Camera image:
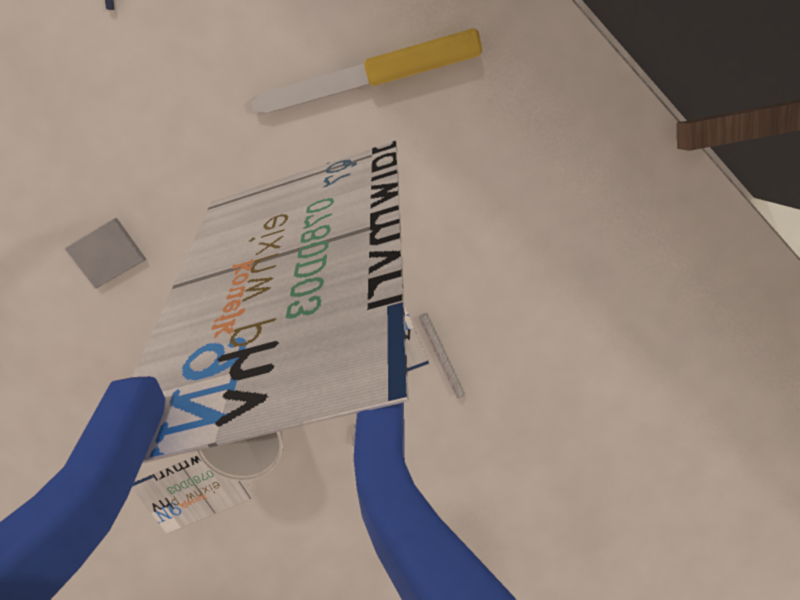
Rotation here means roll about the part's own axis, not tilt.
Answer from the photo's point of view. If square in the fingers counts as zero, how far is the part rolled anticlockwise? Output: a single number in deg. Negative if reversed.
15
